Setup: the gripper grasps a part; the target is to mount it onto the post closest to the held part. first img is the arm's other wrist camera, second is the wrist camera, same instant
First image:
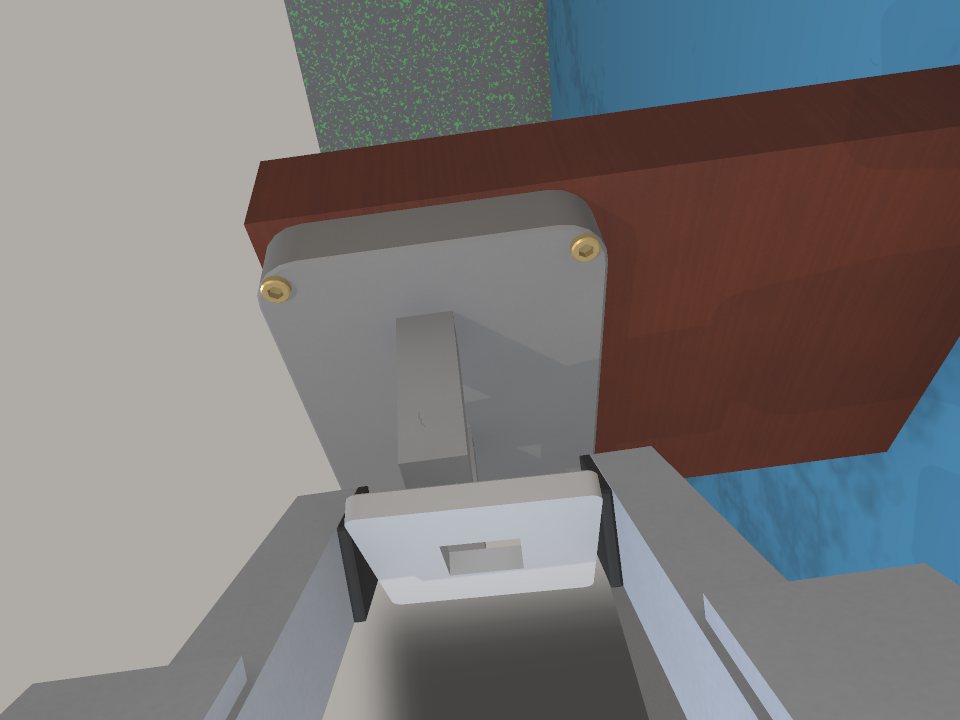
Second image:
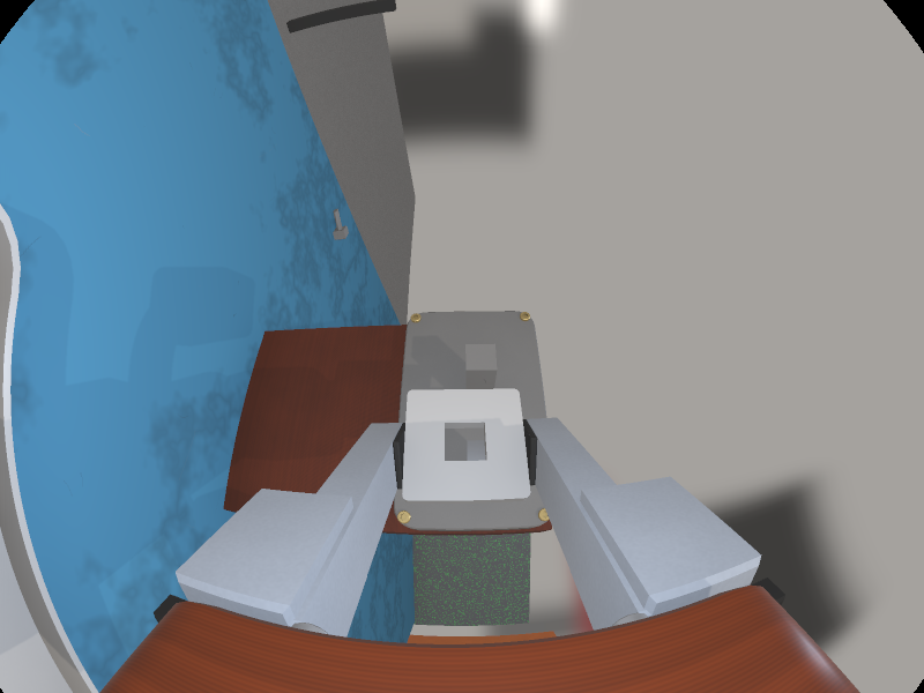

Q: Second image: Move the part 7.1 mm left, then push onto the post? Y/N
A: No. That move goes the wrong way. Tilt the part's back end 2 deg left and 5 deg down in the image, pivoting on its leading end. Move the part 7.1 mm right. Then slide it straight on.
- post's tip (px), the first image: (437, 478)
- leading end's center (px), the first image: (481, 533)
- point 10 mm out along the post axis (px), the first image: (440, 525)
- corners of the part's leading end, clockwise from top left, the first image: (343, 494), (598, 467), (589, 564), (394, 583)
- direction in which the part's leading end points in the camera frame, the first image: [-0.06, -0.78, 0.62]
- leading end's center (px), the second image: (464, 446)
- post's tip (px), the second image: (484, 456)
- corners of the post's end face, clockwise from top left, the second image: (466, 440), (501, 439), (502, 473), (467, 473)
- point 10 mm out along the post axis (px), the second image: (485, 449)
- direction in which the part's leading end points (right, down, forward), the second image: [-0.01, 0.57, 0.82]
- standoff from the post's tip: 12.4 mm
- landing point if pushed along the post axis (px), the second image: (465, 455)
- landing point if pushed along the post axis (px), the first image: (475, 475)
